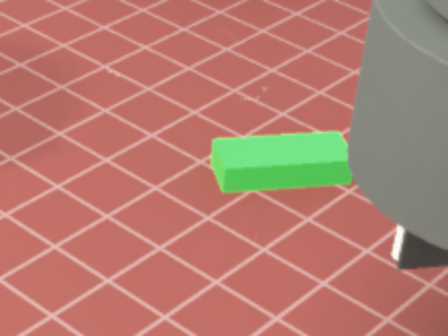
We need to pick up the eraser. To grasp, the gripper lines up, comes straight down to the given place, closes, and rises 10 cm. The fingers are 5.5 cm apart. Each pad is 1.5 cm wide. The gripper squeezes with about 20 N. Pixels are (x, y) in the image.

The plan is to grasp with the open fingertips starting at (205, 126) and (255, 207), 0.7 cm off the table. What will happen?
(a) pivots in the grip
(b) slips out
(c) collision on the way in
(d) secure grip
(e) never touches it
d
